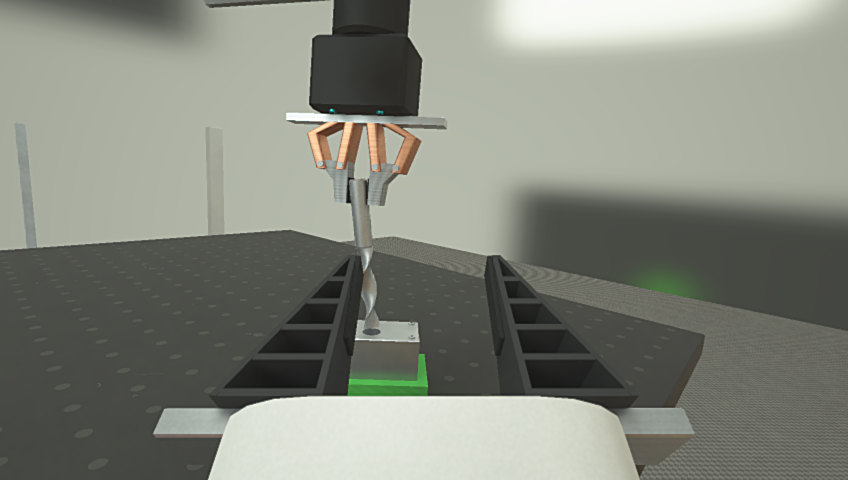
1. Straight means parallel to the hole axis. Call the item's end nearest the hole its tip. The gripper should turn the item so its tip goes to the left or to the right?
So the tip goes to the left.
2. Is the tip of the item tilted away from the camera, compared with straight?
No
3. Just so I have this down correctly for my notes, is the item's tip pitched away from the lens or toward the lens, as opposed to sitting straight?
Toward
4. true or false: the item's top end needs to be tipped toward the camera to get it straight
true
